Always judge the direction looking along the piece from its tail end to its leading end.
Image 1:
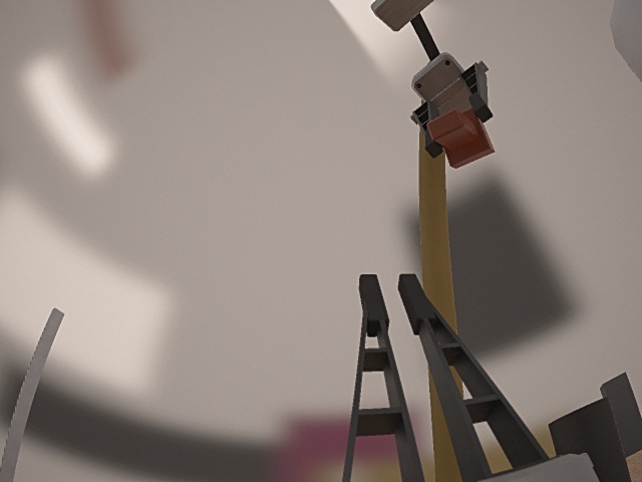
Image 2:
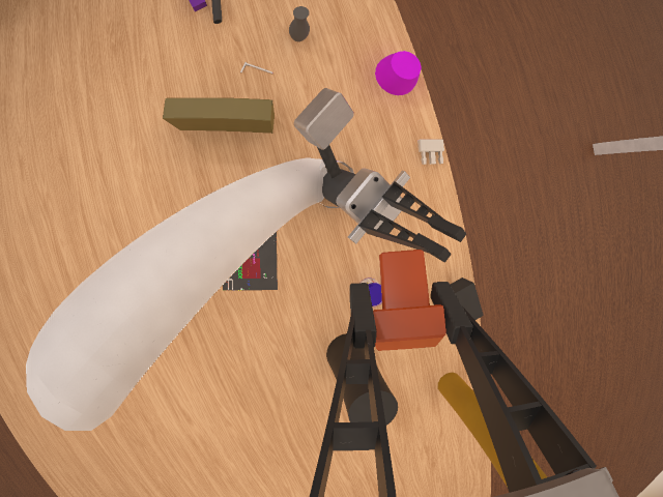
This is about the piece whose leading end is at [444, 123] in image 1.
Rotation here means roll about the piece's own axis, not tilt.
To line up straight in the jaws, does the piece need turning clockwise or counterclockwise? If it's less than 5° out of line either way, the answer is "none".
Clockwise
